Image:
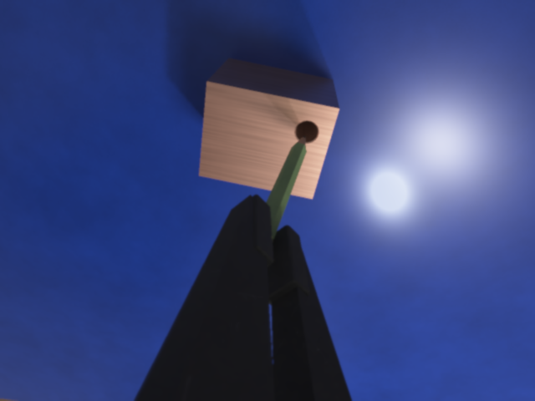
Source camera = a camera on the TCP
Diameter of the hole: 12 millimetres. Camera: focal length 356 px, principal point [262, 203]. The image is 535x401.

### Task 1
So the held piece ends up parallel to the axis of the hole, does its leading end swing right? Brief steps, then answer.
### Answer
Leading end at [304, 136]
50 mm back along its center line: [284, 184]
If it were straight, that would be at [303, 182]
The difference has a component of 18.8 px left
At about 2.41 px/mm, that's 18.8 / 2.41 = 7.8 mm
Its tail end leans asin(7.8 / 50) = 9° that way, so its leading end points right
=> no
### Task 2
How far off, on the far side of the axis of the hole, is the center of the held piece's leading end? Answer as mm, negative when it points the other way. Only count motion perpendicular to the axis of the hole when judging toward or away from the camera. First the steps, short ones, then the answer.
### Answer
Leading end at [304, 136], hole at [306, 132]
Gap along the axis ≈ 3.5 mm
Pushed straight in, it lands at [304, 133]
Its miss has a component of 1.5 px farther from the camera
Scale that way ≈ 1.76 px/mm
Offset = 1.5 / 1.76 = 0.9 mm
=> 0.9
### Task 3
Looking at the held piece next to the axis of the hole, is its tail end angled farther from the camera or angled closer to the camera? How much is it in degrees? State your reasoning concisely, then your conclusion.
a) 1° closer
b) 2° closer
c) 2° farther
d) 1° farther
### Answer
Leading end at [304, 136]
50 mm back along its center line: [284, 184]
If it were straight, that would be at [303, 182]
The difference has a component of 2.9 px farther from the camera
At about 2.09 px/mm, that's 2.9 / 2.09 = 1.4 mm
Its tail end leans asin(1.4 / 50) = 2° that way, so its leading end points closer to the camera
=> c
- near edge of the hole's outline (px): [306, 121]
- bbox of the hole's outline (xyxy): [295, 121, 317, 142]
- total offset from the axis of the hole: 1.4 mm
